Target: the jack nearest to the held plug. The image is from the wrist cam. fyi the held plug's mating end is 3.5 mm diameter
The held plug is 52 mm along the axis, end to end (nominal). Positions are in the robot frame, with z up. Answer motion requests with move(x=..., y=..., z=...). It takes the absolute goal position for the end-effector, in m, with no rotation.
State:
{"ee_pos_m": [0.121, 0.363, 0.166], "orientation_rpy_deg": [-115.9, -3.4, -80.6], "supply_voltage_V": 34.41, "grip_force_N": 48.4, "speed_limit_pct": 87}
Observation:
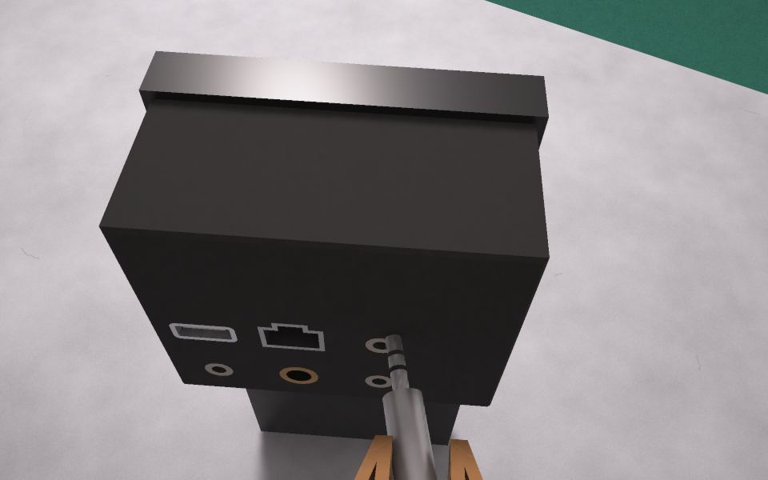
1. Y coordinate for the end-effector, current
0.363 m

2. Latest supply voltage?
34.41 V
